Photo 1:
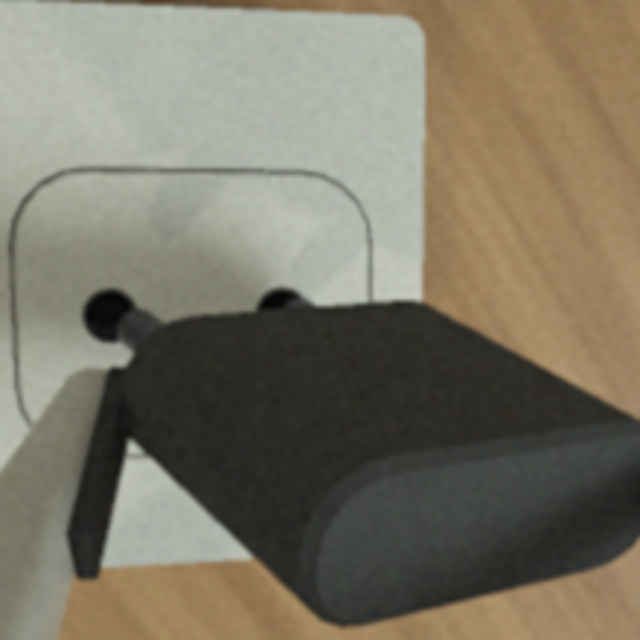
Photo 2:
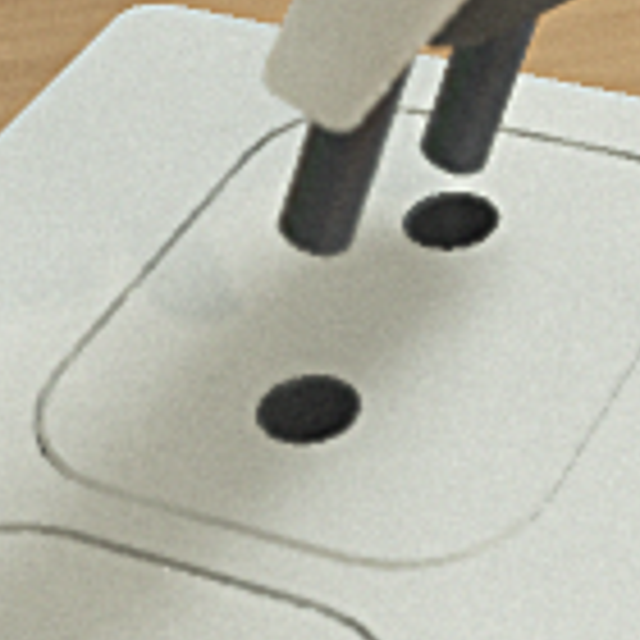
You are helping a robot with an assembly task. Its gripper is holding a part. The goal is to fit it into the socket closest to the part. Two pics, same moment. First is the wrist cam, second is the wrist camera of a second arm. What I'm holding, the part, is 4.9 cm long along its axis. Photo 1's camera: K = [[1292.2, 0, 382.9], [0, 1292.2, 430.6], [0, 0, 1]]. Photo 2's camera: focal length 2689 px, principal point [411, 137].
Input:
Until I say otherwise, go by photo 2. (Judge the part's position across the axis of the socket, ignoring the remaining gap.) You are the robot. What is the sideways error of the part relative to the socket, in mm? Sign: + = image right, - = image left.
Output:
+0.8 mm

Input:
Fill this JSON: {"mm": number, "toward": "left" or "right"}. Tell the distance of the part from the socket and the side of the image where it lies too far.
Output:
{"mm": 0.8, "toward": "right"}

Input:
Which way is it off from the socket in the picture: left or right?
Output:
Right

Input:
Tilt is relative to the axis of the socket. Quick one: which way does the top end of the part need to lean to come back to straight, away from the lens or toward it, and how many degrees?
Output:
Toward the lens, 11°

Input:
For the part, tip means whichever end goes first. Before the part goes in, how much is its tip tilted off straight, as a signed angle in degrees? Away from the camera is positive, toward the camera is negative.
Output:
-11°

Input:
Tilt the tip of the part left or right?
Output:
Right

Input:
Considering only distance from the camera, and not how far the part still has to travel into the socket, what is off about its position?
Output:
It is too far from the camera

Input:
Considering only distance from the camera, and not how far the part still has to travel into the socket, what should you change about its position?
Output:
Move it closer to the camera

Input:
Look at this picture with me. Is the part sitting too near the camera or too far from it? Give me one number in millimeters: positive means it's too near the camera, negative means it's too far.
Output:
-1.3 mm
